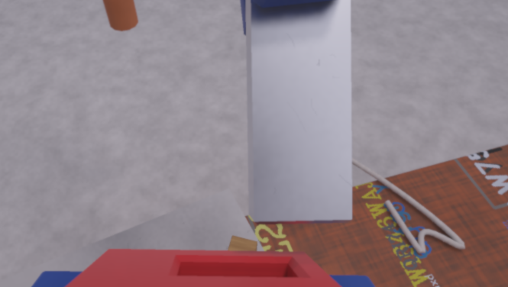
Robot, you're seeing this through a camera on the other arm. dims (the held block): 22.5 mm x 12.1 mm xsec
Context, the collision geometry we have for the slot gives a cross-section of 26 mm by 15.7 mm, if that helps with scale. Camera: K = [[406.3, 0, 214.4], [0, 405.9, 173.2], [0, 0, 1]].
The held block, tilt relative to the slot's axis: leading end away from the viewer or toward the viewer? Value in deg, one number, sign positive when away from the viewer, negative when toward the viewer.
0

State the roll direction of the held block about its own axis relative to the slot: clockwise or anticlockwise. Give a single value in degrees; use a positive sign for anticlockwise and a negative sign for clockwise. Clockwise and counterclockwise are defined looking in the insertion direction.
0

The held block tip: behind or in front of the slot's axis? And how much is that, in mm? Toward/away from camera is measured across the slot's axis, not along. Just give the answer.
10 mm behind

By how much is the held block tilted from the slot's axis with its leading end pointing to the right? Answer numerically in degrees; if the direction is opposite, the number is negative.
2

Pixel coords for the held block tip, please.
(297, 220)

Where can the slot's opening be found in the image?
(236, 265)

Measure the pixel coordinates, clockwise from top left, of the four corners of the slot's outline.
(180, 256), (287, 257), (302, 275), (175, 273)

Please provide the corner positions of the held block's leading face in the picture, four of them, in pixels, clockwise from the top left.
(252, 218), (333, 216), (347, 222), (257, 224)

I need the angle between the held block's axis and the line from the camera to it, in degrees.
82

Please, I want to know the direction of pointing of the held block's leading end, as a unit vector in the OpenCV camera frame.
[0.02, 1.00, 0.03]

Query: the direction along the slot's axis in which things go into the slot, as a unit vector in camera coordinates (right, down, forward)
[-0.02, 1.00, 0.03]

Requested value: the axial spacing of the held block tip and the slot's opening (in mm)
9

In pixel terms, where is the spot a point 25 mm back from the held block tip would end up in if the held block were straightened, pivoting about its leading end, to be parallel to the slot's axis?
(300, 117)

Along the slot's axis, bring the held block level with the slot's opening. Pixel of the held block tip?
(296, 257)
